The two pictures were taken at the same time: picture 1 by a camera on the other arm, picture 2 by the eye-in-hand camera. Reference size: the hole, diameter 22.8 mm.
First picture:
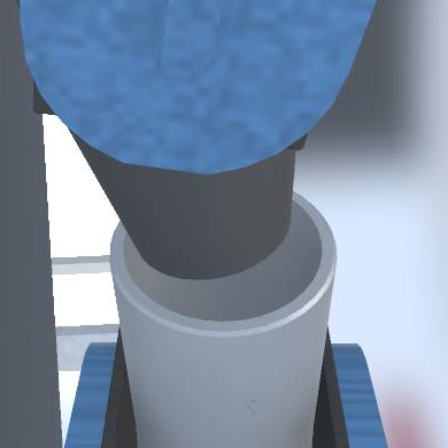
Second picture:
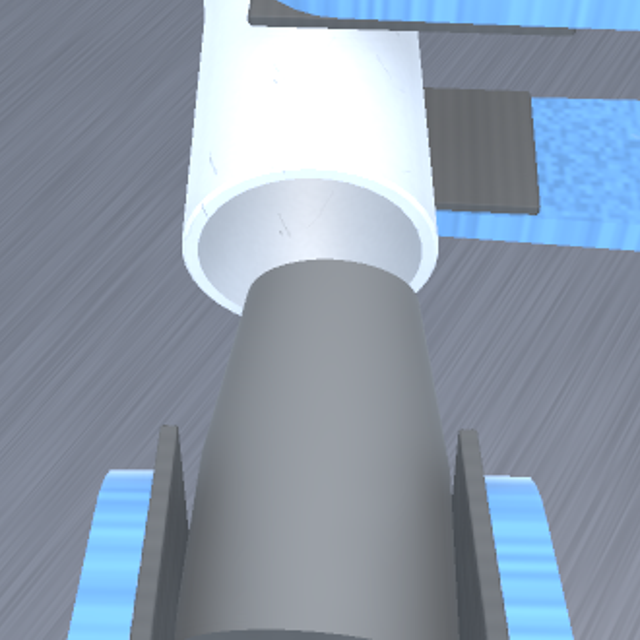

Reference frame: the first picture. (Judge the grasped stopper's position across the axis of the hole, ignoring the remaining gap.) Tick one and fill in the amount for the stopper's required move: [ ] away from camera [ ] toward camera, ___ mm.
Away from camera, 2.3 mm
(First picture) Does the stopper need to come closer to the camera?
No.
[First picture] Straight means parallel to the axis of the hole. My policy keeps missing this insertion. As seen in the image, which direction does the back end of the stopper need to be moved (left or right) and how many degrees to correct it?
Right, 9 degrees
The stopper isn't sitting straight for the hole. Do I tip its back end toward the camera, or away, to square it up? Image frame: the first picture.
Toward
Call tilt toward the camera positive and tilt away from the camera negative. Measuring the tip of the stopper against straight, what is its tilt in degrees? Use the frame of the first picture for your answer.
+3°
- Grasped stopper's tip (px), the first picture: (211, 222)
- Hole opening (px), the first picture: (221, 242)
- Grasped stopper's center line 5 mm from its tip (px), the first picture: (203, 186)
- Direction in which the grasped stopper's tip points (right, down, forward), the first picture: [0.20, 0.80, 0.57]
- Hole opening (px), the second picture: (309, 255)
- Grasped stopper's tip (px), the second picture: (332, 303)
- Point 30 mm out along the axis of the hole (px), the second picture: (308, 529)
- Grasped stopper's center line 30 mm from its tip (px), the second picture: (316, 616)
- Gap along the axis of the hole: 5.3 mm
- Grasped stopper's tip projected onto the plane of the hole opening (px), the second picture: (332, 262)
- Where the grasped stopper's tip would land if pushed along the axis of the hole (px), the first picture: (212, 257)
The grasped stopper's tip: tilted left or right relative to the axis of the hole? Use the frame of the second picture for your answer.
Right
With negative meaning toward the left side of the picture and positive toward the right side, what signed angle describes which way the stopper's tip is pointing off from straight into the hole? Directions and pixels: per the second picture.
+3°
